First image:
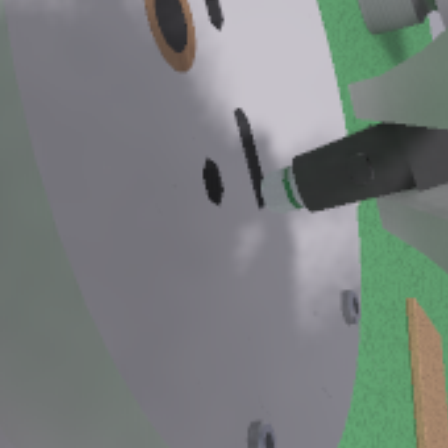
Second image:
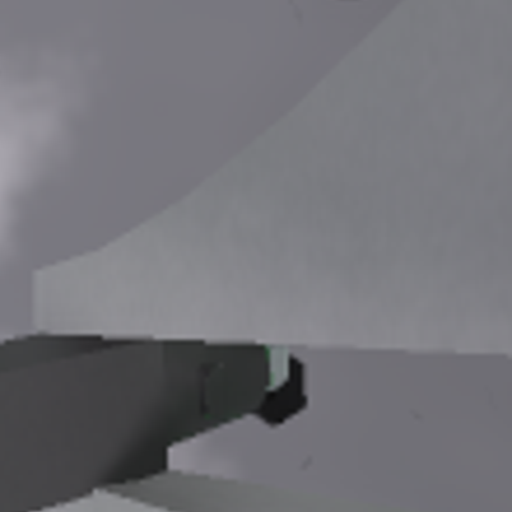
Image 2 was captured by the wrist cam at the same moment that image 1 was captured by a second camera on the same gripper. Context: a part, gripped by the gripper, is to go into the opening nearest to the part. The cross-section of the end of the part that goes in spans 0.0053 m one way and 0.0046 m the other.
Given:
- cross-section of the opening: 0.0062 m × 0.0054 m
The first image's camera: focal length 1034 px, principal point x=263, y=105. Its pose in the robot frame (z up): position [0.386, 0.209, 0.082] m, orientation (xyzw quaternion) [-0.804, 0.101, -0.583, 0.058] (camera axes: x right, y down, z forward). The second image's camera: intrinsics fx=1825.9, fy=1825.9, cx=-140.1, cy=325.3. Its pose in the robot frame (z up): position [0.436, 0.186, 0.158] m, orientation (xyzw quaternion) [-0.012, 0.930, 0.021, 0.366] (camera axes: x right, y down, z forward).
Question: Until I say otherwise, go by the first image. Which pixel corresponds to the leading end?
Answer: x=266, y=196
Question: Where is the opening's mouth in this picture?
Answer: x=213, y=181
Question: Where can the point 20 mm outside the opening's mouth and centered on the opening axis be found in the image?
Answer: x=362, y=151
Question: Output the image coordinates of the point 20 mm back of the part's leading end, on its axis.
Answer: x=422, y=147
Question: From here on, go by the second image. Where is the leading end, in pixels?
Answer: x=267, y=359
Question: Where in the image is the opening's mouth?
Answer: x=272, y=385
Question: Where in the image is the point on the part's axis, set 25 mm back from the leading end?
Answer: x=50, y=414
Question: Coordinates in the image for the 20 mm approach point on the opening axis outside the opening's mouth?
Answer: x=125, y=401
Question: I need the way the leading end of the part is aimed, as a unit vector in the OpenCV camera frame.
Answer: [0.71, -0.13, 0.69]
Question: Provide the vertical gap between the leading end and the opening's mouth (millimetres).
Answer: 8.2 mm
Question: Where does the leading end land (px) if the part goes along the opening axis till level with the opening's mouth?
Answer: x=322, y=354
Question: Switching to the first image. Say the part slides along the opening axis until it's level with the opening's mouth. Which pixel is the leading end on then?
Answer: x=206, y=208
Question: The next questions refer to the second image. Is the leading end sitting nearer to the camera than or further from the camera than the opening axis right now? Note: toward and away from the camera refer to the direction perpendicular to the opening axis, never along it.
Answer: nearer
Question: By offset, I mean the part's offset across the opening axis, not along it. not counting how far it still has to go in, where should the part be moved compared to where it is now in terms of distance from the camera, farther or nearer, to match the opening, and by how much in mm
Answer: farther, 4.7 mm
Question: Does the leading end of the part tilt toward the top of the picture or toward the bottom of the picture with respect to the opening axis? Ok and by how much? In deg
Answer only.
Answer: up, 5 degrees
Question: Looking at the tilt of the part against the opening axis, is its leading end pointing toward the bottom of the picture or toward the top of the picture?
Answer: up
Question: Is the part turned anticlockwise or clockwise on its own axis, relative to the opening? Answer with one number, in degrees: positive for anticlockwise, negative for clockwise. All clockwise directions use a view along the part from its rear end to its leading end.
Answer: -4
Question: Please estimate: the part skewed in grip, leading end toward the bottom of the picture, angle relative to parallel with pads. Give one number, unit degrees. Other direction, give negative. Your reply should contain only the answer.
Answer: -6
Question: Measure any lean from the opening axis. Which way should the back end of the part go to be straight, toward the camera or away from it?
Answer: Toward the camera, by 3°.
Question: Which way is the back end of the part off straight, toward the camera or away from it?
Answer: Away from the camera, by 3°.
